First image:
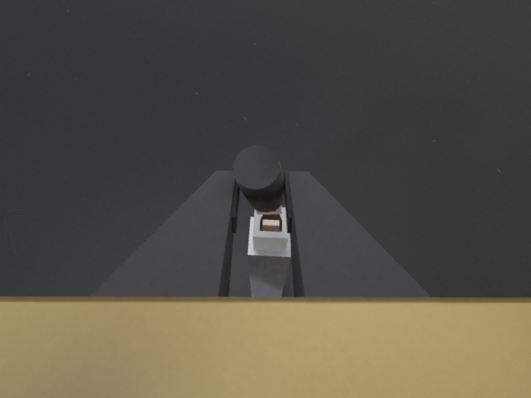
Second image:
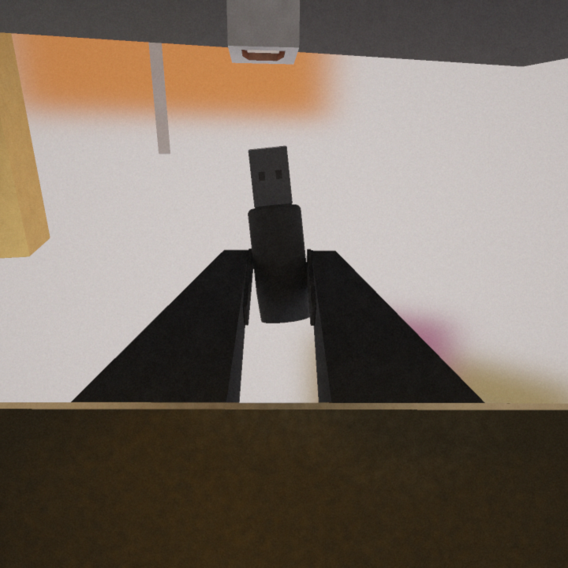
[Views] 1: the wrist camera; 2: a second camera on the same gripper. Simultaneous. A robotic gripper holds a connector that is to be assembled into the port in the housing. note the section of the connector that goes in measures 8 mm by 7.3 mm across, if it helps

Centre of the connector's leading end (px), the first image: [269, 203]
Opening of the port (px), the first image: [271, 221]
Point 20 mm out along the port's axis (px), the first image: [272, 199]
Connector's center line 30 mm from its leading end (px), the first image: [259, 175]
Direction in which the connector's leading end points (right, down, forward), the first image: [0.10, 0.25, 0.96]
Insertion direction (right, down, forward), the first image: [-0.01, 0.43, 0.90]
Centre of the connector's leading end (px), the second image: [268, 151]
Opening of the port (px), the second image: [263, 55]
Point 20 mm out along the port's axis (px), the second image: [263, 158]
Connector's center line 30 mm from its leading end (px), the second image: [282, 290]
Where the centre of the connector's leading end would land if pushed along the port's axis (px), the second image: [267, 54]
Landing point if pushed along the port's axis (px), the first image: [268, 224]
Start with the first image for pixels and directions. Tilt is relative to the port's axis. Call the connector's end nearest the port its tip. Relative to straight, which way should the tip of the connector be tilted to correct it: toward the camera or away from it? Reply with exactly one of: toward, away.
toward
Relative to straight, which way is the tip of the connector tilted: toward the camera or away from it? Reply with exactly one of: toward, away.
away
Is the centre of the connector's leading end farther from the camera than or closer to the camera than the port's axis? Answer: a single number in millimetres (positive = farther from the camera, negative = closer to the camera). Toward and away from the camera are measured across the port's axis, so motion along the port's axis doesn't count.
-0.9
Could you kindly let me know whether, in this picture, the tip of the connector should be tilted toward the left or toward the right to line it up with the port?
The tip should be tilted toward the left.
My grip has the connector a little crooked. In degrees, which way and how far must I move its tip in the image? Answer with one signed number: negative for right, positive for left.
6°
